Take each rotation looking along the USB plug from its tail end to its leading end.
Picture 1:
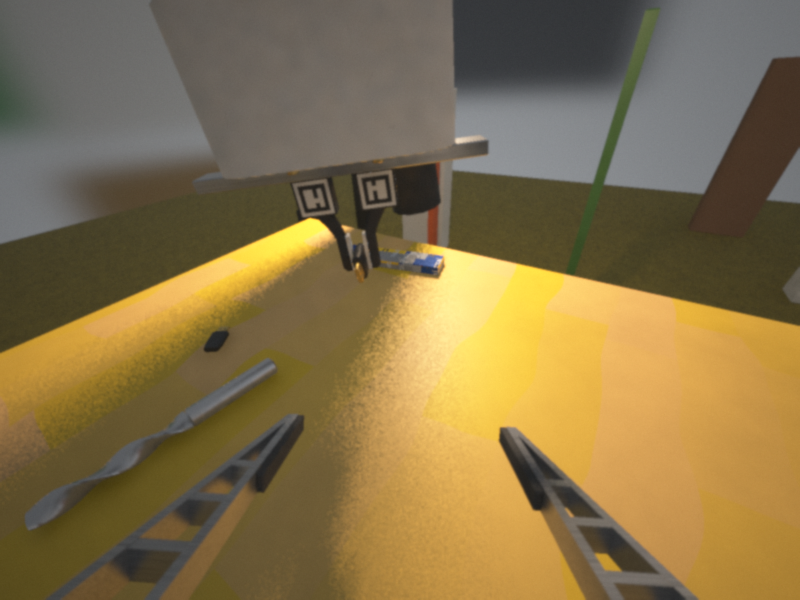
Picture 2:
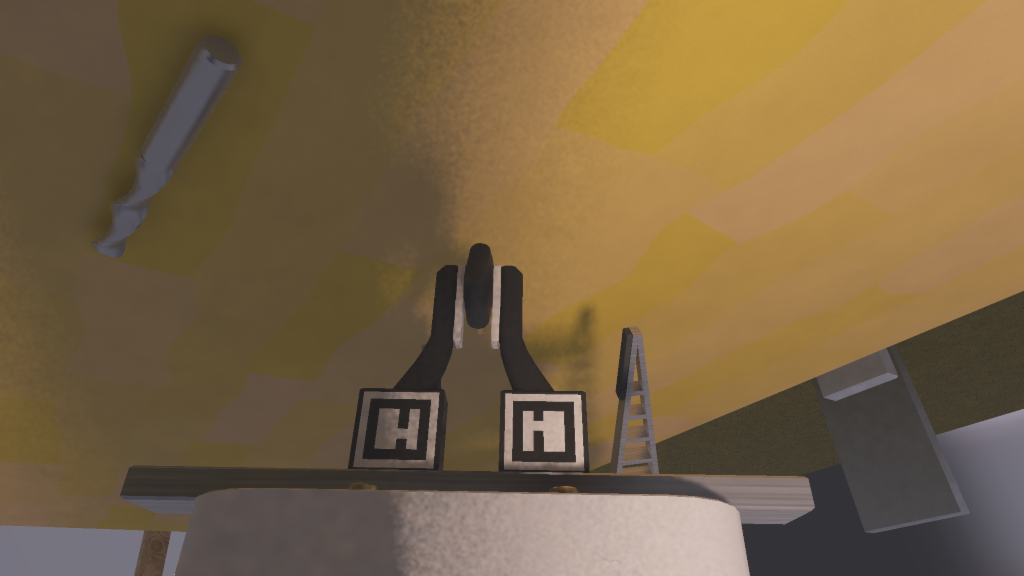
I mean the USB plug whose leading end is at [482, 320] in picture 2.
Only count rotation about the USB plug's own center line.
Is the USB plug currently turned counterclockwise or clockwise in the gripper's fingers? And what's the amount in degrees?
clockwise, 8°
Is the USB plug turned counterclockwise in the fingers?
no
